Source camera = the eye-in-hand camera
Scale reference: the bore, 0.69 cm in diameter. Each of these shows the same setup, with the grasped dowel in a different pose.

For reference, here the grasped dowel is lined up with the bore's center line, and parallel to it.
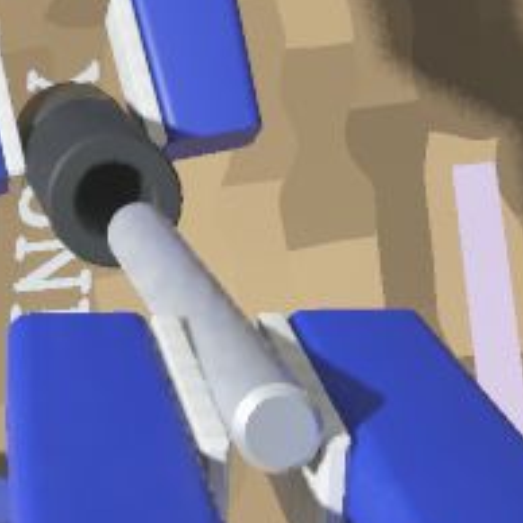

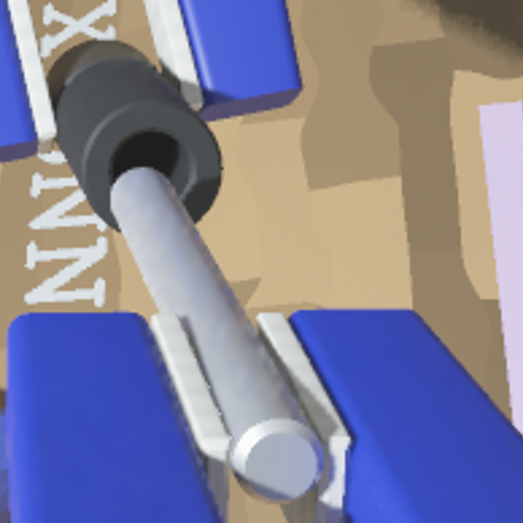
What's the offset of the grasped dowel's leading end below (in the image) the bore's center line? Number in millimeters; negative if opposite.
0.7

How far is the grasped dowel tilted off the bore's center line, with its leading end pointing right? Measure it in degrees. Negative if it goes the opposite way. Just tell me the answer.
0.1
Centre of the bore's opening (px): (152, 171)
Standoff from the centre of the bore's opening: 5.4 mm

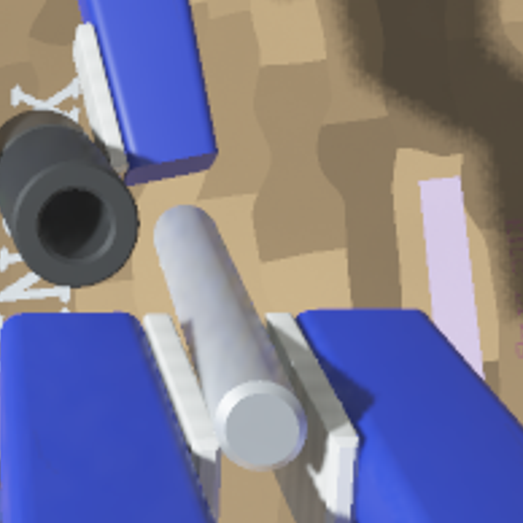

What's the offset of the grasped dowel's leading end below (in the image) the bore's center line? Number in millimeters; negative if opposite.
-4.8

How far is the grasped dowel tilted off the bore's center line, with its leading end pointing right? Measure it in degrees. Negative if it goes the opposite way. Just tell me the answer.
6.2
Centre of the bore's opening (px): (76, 225)
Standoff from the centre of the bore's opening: 22.9 mm
